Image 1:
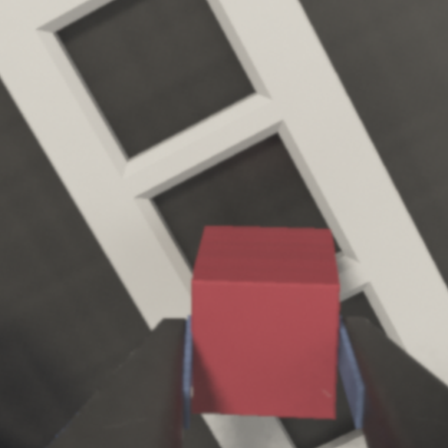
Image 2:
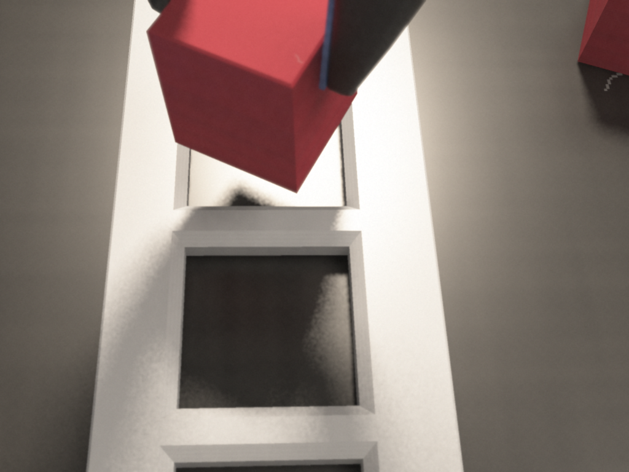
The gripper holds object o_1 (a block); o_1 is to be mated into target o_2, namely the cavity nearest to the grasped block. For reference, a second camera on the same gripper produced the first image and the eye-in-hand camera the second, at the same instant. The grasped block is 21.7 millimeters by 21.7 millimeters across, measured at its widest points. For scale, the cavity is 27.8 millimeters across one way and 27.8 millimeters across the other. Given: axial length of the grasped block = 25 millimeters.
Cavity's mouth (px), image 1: (247, 230)
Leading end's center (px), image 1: (266, 285)
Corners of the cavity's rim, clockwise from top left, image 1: (147, 201), (278, 133), (346, 259), (217, 323)
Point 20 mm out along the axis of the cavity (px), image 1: (249, 267)
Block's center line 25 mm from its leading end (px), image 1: (264, 350)
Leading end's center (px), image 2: (268, 119)
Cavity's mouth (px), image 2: (266, 134)
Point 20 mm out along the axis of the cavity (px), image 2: (267, 58)
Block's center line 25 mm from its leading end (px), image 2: (257, 4)
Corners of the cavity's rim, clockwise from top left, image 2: (192, 73), (339, 75), (347, 200), (185, 199)
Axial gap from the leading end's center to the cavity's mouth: 13.1 mm
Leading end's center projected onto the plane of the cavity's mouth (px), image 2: (267, 165)
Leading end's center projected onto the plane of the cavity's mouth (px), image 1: (264, 260)
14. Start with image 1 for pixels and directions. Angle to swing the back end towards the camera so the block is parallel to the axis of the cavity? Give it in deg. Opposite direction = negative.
+1.2
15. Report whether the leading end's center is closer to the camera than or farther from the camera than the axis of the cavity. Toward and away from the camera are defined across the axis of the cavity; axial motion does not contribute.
Farther
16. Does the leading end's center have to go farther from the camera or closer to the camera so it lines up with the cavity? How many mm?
Closer, 6.1 mm
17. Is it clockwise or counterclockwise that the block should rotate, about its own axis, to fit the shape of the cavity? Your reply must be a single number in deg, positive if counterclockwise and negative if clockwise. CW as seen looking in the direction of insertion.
+28.7
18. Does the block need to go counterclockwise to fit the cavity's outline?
Yes
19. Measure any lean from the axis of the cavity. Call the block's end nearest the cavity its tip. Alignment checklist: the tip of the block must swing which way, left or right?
left
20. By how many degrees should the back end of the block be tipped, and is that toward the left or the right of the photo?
3.4°, toward the right.
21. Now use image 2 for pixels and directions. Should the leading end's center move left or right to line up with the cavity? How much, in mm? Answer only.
Left, 0.2 mm
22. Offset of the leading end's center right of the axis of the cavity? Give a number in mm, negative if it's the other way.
+0.2
